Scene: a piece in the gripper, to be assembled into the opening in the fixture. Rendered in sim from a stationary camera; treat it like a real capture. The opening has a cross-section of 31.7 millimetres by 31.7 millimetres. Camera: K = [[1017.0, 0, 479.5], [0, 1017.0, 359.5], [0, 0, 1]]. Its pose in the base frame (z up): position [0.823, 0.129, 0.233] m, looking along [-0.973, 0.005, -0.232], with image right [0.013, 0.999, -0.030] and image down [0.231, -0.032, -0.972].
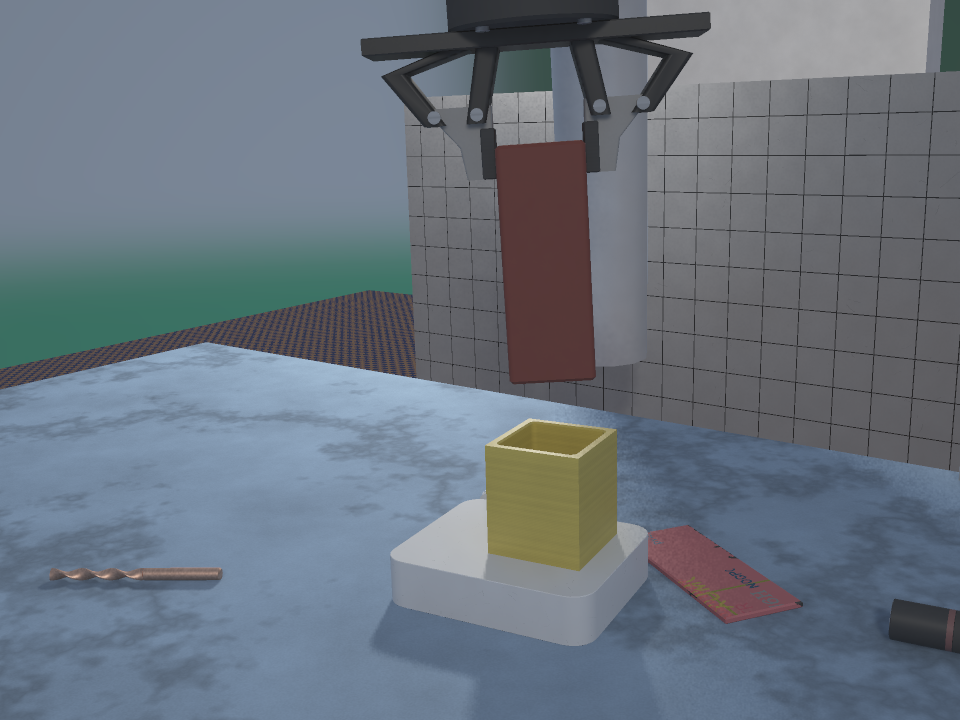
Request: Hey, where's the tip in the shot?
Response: [552, 373]
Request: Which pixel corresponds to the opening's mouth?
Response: [552, 437]
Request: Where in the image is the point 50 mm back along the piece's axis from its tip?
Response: [545, 240]
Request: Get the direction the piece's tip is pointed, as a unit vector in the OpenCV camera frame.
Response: [0.07, 0.98, 0.21]
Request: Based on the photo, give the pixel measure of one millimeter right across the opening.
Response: 2.6
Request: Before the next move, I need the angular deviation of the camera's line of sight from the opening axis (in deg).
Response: 72 degrees
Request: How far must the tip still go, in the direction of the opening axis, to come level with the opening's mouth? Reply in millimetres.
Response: 26.0 mm
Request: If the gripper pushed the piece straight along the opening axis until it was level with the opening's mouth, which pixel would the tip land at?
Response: [553, 439]
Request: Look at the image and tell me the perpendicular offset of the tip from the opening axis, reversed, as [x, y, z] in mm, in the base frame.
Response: [-2.5, -0.2, 0.0]
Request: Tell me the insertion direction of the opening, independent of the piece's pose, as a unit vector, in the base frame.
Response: [0.00, 0.00, -1.00]
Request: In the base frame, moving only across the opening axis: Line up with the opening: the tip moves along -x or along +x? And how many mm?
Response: -x, 2.5 mm
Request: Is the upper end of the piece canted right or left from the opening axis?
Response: Left
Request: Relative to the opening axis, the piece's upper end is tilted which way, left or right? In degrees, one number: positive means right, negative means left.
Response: -2
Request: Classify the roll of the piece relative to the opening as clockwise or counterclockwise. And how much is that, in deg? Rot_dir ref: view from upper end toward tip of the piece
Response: Counterclockwise, 25 degrees
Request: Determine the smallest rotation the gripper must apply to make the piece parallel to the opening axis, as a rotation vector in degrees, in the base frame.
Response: [-2, 1, 0]
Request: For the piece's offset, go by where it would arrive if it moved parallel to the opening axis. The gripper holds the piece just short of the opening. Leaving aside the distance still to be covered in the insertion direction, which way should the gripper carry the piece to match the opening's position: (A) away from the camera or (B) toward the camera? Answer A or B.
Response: A
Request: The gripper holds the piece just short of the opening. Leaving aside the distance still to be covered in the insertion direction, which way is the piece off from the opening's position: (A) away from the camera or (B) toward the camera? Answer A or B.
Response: B
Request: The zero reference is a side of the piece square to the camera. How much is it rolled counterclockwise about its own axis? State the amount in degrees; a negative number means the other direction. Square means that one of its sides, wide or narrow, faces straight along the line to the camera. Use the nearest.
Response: 0
